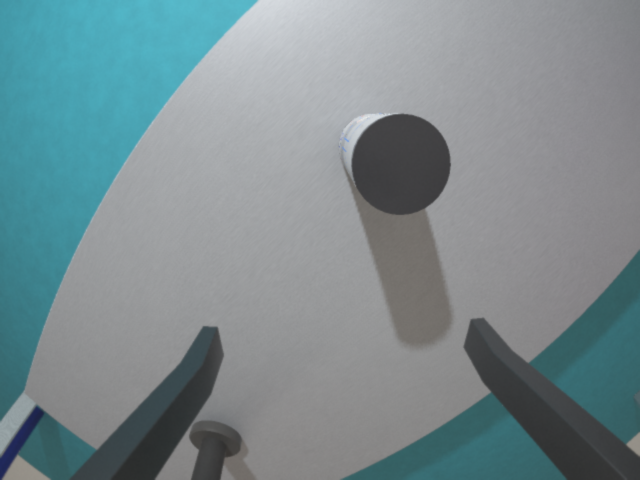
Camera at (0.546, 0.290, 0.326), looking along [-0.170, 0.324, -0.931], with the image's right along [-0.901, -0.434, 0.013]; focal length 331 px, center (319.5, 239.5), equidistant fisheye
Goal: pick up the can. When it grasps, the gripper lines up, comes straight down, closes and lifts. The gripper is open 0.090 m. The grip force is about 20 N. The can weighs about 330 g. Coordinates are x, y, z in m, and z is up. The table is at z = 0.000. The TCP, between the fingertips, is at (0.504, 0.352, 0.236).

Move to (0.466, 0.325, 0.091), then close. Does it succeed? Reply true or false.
false

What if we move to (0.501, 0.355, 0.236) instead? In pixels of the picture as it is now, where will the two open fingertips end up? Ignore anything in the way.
(227, 350) and (468, 342)

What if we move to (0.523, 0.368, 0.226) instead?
(174, 335) and (399, 336)

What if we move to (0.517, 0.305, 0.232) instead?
(230, 207) and (508, 206)

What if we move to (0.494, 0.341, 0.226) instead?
(261, 315) and (491, 305)

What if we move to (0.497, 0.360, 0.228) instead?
(236, 350) and (460, 342)

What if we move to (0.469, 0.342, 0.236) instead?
(321, 358) and (535, 337)

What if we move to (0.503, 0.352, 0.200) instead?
(242, 292) and (439, 287)

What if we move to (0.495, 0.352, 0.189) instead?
(262, 288) and (444, 283)
